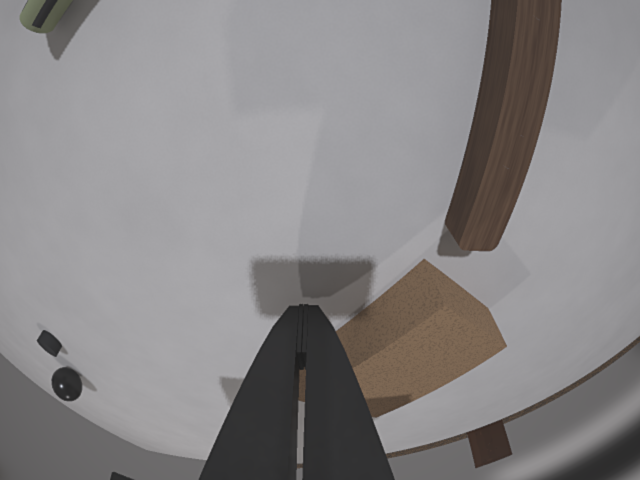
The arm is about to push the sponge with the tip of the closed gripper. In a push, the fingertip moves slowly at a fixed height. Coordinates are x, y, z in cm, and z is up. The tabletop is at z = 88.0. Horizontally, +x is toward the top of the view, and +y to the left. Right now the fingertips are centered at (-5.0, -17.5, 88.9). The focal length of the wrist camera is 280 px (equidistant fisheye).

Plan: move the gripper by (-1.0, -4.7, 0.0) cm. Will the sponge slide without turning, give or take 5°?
No
